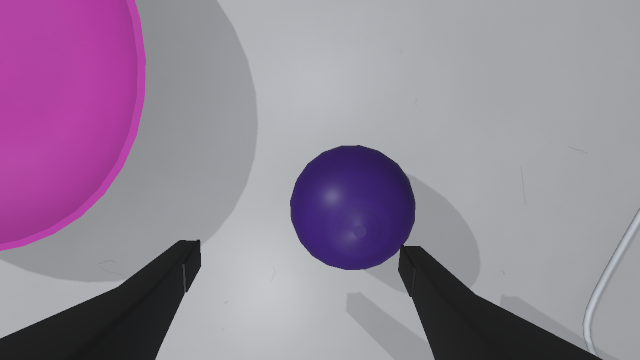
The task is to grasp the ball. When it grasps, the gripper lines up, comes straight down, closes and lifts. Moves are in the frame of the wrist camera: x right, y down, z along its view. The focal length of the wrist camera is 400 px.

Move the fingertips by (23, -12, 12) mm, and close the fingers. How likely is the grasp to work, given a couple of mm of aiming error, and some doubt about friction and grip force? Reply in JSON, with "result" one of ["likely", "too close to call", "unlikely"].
{"result": "unlikely"}
